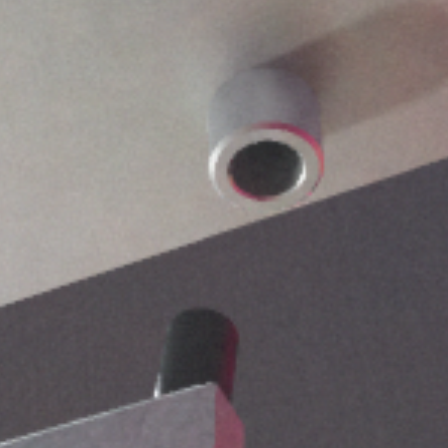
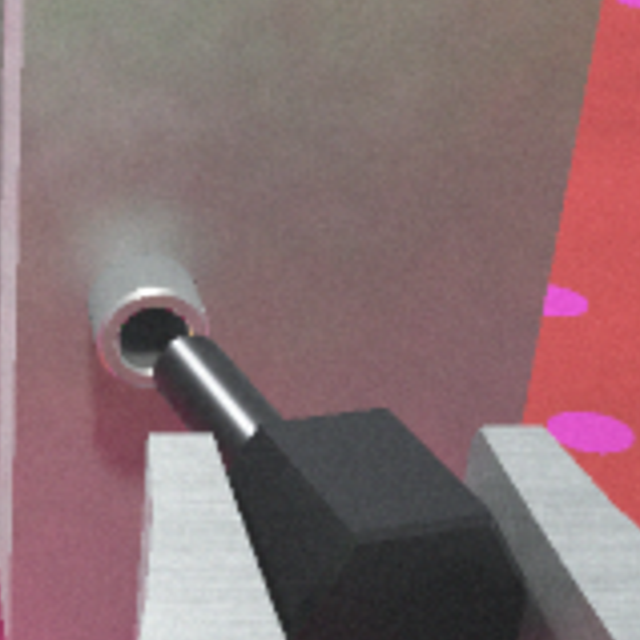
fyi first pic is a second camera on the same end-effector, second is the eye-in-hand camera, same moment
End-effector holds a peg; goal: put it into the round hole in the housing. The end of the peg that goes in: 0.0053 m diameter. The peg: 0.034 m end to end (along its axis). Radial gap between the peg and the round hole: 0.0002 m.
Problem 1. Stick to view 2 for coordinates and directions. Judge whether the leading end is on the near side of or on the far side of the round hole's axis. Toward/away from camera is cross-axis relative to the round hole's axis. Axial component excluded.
near side
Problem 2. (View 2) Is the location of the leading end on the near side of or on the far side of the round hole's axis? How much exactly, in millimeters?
5.4 mm to the near side
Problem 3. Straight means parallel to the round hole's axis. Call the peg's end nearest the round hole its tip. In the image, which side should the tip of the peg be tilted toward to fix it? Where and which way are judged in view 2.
Right
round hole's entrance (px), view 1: (266, 171)
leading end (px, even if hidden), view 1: (203, 333)
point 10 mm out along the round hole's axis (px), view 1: (271, 261)
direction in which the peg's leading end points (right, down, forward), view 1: [0.11, -0.69, 0.72]
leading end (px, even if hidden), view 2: (185, 365)
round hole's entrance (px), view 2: (153, 340)
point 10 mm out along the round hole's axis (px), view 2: (172, 401)
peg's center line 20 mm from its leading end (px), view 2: (301, 504)
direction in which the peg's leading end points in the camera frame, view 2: [-0.22, -0.48, 0.85]
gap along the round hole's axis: 14.9 mm
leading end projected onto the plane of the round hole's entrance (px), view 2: (156, 276)
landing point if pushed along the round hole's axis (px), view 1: (201, 195)
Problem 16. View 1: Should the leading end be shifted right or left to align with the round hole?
right
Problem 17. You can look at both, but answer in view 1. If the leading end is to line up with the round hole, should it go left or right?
right
